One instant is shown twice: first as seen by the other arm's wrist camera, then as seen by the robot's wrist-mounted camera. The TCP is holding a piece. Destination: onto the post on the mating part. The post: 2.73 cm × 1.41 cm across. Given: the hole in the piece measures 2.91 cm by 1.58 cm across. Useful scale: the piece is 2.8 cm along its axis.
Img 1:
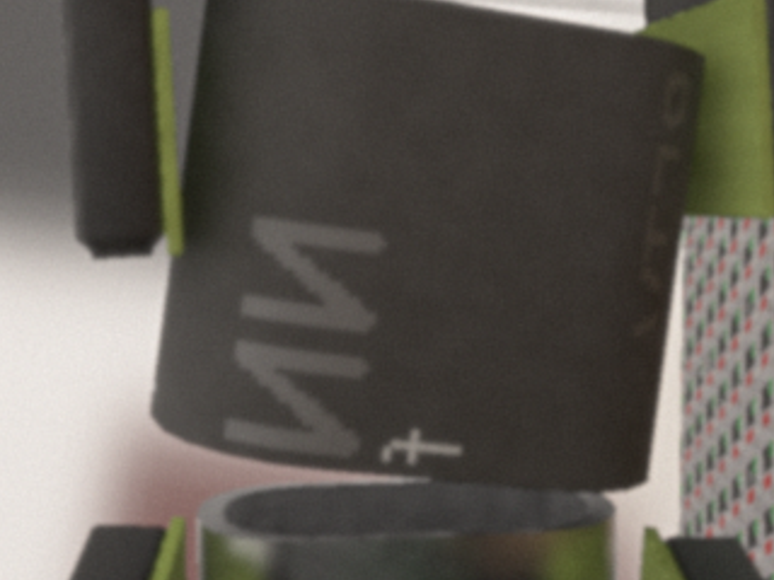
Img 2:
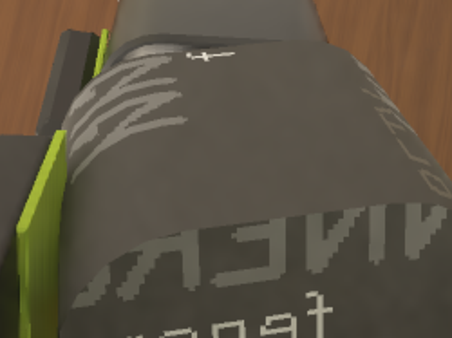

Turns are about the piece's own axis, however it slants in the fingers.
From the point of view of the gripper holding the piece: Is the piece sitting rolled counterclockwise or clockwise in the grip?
Counterclockwise

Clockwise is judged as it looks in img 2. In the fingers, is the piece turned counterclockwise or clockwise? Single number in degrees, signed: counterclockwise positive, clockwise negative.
3.6

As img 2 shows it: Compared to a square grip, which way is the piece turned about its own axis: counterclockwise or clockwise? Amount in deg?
Counterclockwise, 3.6 degrees
